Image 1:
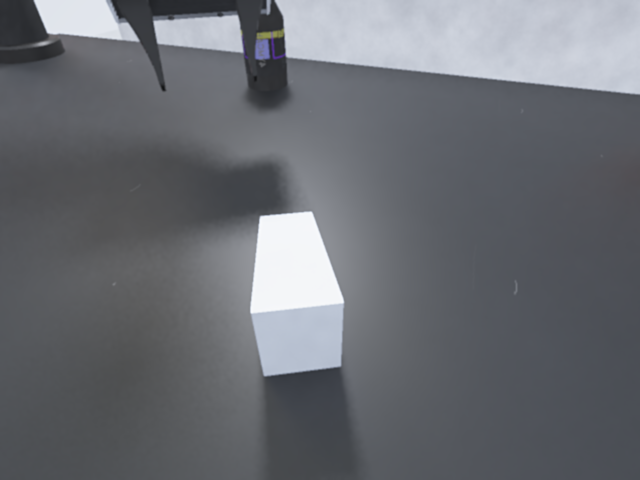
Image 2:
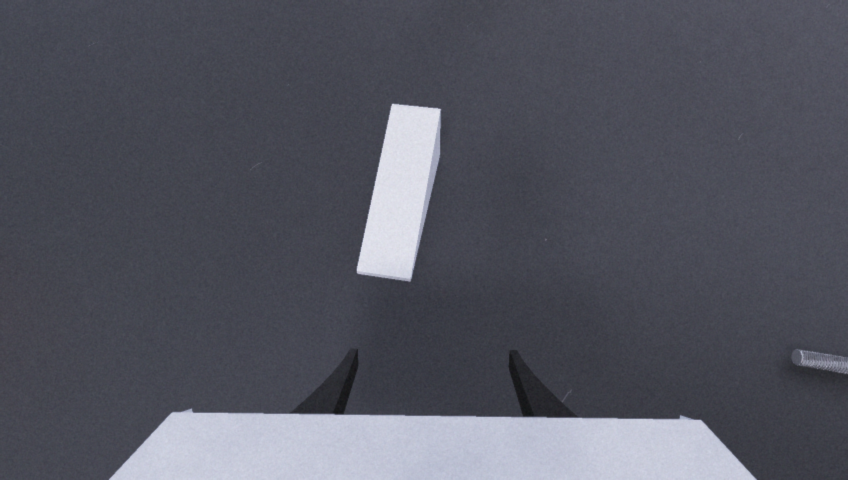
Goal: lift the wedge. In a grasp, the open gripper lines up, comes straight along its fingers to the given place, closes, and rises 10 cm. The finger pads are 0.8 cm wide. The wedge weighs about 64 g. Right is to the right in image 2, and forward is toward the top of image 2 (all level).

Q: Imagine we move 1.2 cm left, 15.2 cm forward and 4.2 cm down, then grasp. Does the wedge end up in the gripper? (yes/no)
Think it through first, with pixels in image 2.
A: Open fingertips: [368, 155] and [453, 155]
Their height above the table: 2.0 cm
Way in: clear.
The fingers overlap it by 1.6 cm from their tips.
Width at the pads: 3.3 cm
Once gripped, the pads press on it about 10° from head-on.
Weight: about 64 g
Center of mass: [406, 177]
The pads can hold that.
Answer: yes
